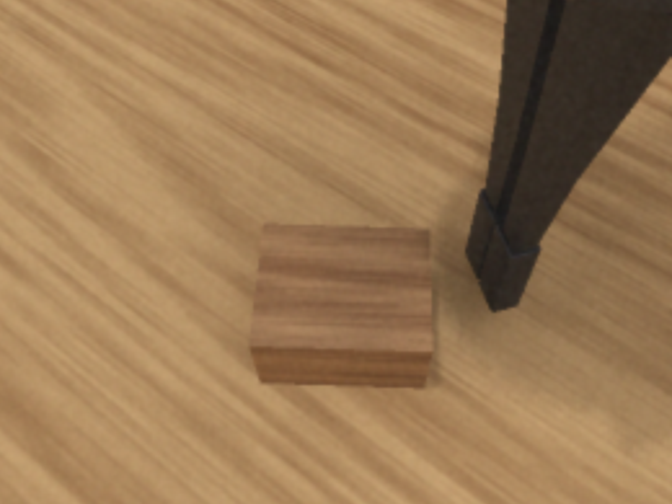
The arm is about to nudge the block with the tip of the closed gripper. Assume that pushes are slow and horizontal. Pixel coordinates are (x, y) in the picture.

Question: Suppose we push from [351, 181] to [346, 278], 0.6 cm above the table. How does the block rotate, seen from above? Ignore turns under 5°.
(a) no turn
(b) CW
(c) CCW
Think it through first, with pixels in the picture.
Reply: In the picture, it goes mostly down.
The center of mass is at [344, 306]. Projected to the push's height, it's at [344, 316].
The push's line passes through the center of mass.
Pushing down, through the center of mass, slides it with almost no turn.
Answer: a
